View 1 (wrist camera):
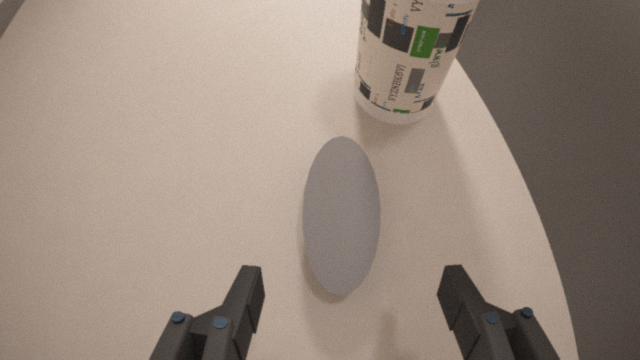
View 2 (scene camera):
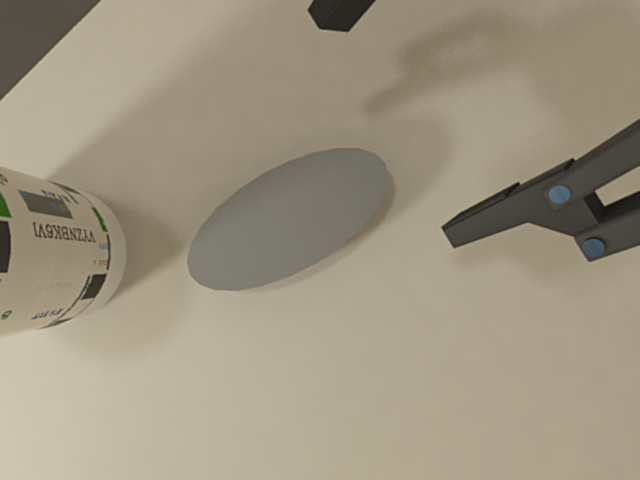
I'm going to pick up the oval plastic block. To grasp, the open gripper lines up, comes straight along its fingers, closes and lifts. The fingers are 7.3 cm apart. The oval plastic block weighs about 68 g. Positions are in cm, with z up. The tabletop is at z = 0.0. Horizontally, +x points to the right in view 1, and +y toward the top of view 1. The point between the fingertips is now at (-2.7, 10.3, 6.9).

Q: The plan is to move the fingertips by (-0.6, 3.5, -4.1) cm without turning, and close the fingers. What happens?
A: The fingers miss it, and close on air.

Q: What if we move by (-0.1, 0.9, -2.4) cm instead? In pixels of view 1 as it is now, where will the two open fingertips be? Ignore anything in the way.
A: (272, 265) and (420, 265)

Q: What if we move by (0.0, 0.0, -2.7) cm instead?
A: (274, 284) and (421, 283)

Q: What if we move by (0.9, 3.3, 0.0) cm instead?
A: (287, 204) and (451, 205)

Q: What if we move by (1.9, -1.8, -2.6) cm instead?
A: (313, 321) and (458, 314)
